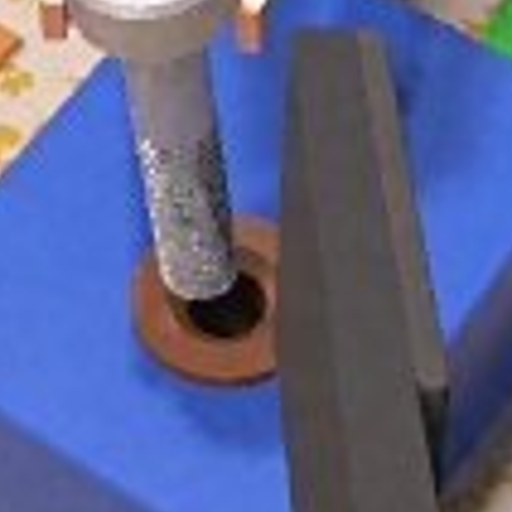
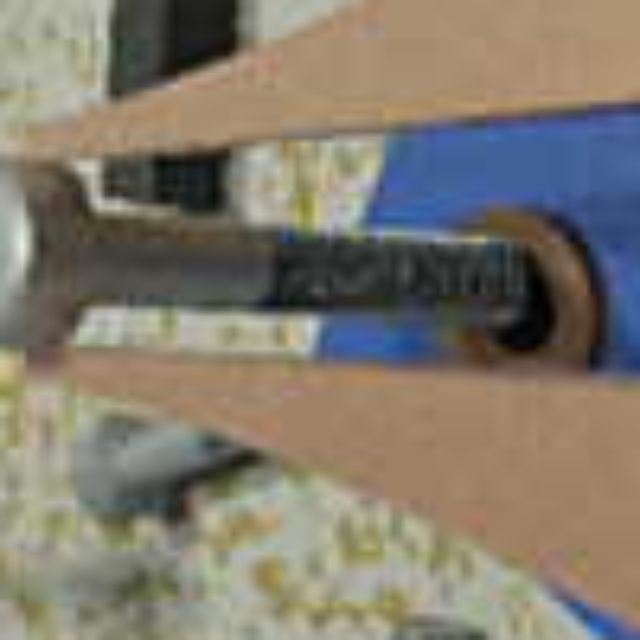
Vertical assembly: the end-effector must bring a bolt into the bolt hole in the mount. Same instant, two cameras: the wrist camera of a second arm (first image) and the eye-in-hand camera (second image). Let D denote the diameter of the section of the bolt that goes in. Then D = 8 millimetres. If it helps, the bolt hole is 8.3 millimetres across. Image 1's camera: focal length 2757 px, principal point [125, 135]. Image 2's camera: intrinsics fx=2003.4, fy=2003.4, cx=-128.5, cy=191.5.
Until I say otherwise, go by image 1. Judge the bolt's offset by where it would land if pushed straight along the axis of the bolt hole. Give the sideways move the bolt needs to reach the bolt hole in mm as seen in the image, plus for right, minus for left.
+3 mm
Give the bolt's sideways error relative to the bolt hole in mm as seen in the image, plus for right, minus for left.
-3 mm
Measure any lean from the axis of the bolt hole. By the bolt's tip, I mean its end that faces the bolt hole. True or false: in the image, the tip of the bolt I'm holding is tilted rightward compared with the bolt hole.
True
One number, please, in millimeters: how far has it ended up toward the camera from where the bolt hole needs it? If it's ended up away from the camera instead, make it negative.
-2 mm
